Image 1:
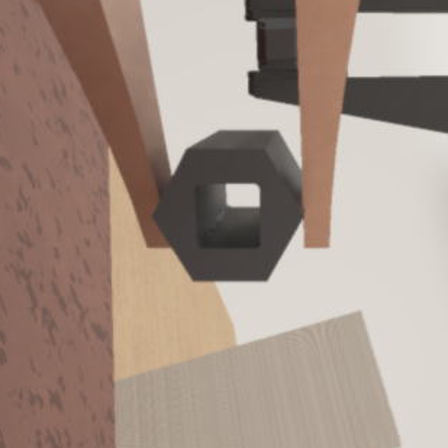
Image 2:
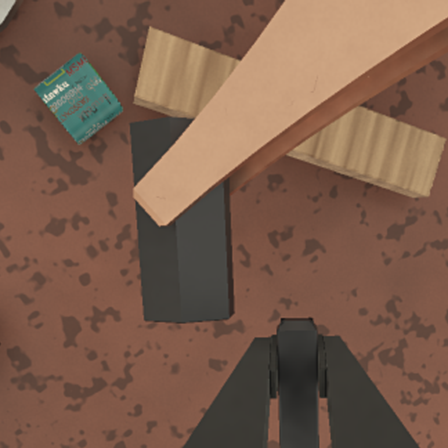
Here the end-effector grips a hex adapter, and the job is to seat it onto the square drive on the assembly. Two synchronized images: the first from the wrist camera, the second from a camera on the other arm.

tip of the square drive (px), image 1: (280, 43)
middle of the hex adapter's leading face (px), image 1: (250, 181)
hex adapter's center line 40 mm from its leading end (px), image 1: (230, 212)
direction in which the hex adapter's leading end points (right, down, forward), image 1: [0.00, -0.33, 0.95]
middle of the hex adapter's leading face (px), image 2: (190, 317)
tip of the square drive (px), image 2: (296, 319)
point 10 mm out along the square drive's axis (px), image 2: (295, 276)
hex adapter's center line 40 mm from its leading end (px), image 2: (181, 146)
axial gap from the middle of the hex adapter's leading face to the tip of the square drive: 0.1 mm
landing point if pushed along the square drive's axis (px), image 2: (191, 318)
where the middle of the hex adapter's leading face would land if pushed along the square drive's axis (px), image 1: (250, 181)
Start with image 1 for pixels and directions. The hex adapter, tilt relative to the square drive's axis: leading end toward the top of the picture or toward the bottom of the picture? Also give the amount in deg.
0.0°
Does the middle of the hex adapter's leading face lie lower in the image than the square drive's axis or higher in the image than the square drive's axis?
lower
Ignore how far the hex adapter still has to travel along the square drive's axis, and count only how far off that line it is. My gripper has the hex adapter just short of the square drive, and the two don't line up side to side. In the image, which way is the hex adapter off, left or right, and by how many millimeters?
Left, 6.5 mm
